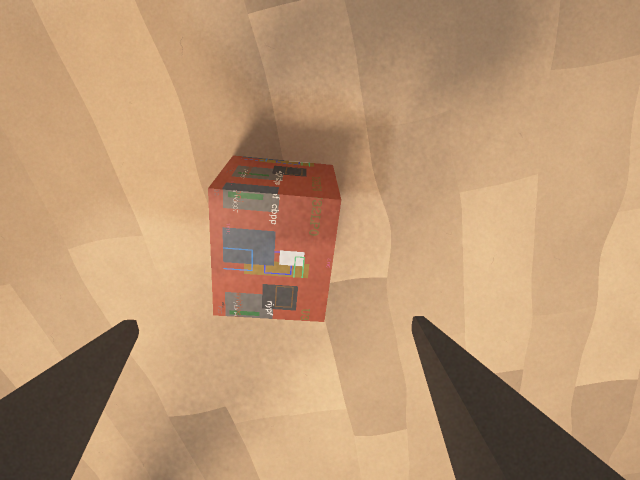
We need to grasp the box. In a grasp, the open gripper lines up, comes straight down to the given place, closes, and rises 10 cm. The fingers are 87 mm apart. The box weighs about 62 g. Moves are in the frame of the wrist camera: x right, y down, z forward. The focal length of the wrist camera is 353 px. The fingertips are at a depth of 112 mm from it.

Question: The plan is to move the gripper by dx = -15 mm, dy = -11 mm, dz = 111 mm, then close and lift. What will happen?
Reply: It's held firmly, and lifts cleanly.

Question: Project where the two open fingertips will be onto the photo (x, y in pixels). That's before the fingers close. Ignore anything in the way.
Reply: [204, 264] and [342, 263]
